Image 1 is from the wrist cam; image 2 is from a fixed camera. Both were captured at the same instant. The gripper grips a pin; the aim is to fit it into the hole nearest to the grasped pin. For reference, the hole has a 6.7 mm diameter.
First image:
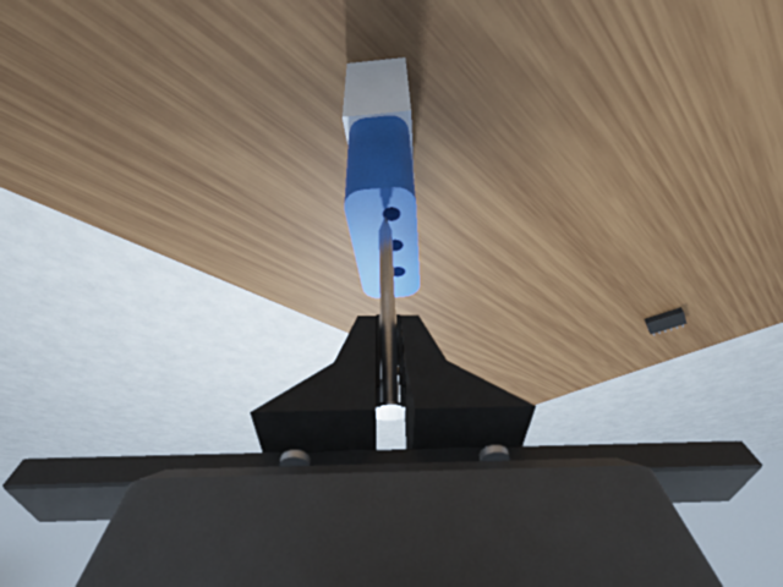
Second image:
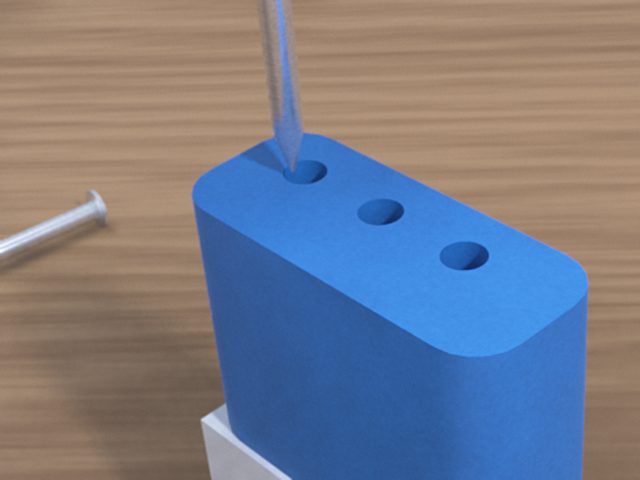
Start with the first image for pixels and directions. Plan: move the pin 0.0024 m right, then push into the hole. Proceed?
Yes. It's already straight, so go ahead.
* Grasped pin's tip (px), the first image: (385, 217)
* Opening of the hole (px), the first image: (391, 214)
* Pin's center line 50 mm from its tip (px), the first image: (388, 337)
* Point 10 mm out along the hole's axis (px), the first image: (392, 233)
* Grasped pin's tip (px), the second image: (292, 170)
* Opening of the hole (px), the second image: (305, 172)
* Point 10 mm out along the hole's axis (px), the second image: (299, 113)
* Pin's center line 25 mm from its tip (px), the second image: (275, 16)
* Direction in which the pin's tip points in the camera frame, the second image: [0.08, 0.81, 0.58]
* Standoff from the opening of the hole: 0.0015 m
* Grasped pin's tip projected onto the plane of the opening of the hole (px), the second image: (293, 179)
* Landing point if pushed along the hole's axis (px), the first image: (384, 214)
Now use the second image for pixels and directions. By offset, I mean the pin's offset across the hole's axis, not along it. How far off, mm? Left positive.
1.8 mm
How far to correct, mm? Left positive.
-1.8 mm
